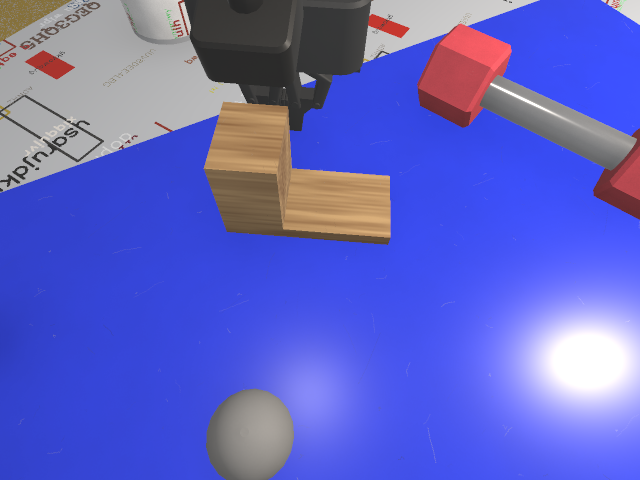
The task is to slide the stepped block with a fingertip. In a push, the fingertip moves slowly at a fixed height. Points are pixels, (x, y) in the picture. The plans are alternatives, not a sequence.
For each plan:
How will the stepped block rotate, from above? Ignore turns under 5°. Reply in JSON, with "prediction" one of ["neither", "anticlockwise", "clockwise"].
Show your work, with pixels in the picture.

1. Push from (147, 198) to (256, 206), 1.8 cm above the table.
Center of mass: (273, 180)
Looking along the push, its line passes 1.5 cm right of the center of mass.
Pushing on the right turns it counterclockwise.
Answer: {"prediction": "anticlockwise"}

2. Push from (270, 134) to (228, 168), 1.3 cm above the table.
Center of mass: (273, 180)
Looking along the push, its line passes 3.9 cm right of the center of mass.
Pushing on the right turns it counterclockwise.
Answer: {"prediction": "anticlockwise"}
